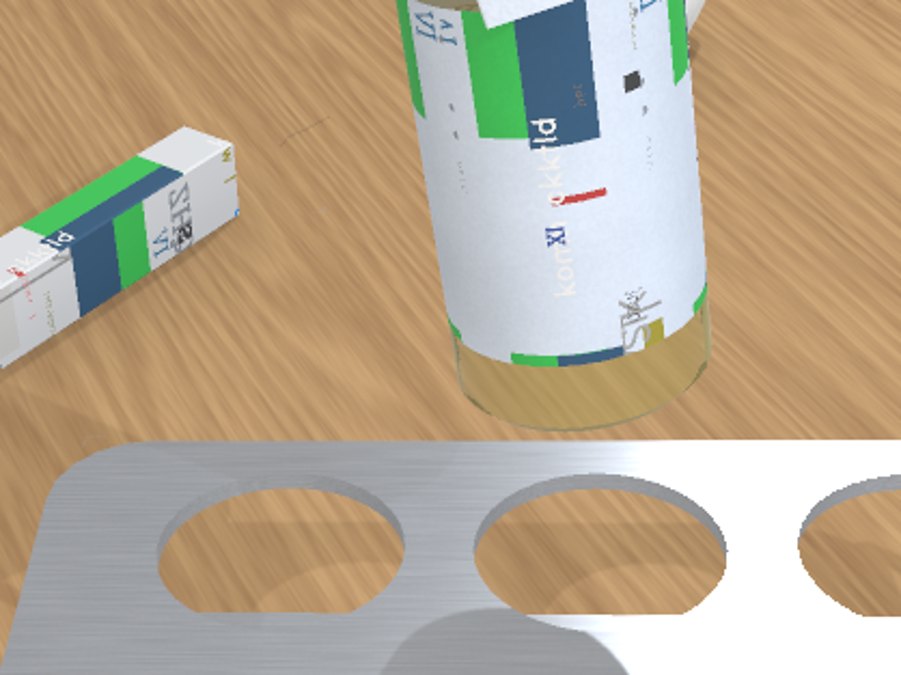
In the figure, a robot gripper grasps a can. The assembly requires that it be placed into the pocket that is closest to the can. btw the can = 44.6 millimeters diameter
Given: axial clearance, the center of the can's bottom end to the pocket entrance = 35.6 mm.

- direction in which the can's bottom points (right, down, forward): [0.18, 0.77, 0.61]
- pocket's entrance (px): (599, 549)
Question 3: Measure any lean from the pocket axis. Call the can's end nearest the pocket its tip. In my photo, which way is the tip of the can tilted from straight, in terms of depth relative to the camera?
Toward the camera
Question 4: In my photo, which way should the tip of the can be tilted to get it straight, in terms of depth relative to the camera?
Away from the camera
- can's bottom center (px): (584, 366)
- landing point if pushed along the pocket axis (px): (579, 526)
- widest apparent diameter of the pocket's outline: 254 px
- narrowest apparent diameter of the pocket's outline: 157 px
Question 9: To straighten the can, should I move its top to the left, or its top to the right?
Top to the right
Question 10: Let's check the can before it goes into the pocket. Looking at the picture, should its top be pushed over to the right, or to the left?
Right
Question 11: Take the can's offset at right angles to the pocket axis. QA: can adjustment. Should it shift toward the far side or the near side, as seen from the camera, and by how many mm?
Near side, 7 mm
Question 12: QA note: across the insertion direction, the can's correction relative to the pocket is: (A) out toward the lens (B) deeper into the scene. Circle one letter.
A
